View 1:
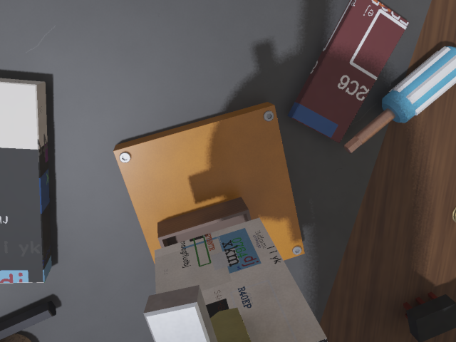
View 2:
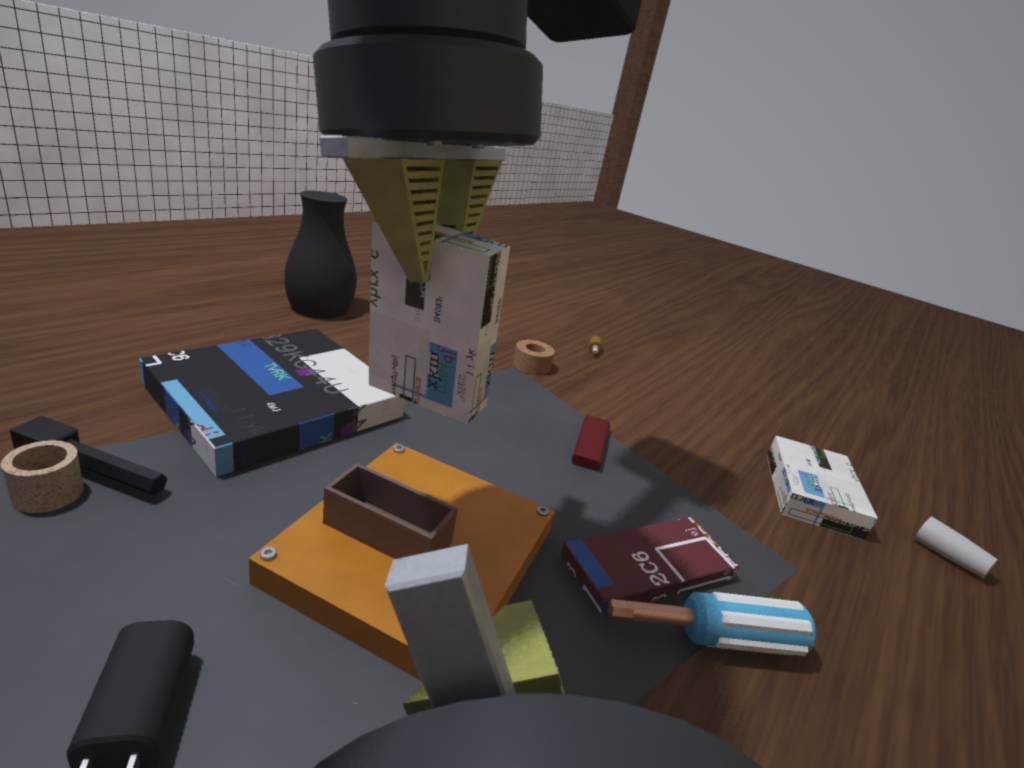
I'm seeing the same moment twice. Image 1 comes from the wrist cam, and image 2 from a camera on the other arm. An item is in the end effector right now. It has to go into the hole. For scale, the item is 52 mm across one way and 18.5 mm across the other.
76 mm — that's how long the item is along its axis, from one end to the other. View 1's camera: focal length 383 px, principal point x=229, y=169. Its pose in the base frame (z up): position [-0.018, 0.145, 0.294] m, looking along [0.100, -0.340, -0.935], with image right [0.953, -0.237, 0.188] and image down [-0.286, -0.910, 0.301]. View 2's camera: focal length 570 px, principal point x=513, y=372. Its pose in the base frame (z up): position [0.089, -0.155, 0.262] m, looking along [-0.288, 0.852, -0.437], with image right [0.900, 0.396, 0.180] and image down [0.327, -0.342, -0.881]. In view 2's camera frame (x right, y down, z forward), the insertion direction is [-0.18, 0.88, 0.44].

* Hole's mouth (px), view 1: x=208, y=240
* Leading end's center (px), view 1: x=212, y=249
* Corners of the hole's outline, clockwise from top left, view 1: x=162, y=239, x=246, y=213, x=253, y=240, x=171, y=267
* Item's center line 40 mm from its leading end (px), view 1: x=228, y=306
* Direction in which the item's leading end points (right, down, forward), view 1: [-0.20, -0.37, 0.91]
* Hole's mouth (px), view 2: x=391, y=498
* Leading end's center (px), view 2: x=427, y=395
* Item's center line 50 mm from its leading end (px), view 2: x=436, y=294
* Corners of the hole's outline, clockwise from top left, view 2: x=330, y=487, x=357, y=466, x=452, y=509, x=429, y=534
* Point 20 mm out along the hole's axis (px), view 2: x=395, y=463
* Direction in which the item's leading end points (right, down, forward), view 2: [-0.15, 0.86, 0.49]
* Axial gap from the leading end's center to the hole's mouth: 46.6 mm
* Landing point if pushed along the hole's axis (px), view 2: x=416, y=476
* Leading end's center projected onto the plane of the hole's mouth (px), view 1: x=200, y=210
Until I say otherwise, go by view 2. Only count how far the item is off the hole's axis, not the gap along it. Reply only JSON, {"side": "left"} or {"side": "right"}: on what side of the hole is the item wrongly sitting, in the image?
{"side": "right"}
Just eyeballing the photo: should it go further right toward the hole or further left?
It should go further left.
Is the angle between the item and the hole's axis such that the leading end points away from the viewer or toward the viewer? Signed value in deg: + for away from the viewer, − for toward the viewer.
+3
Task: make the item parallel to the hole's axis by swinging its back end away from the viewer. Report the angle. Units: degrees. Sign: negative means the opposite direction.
+3
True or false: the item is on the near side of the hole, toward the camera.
False
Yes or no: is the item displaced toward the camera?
No
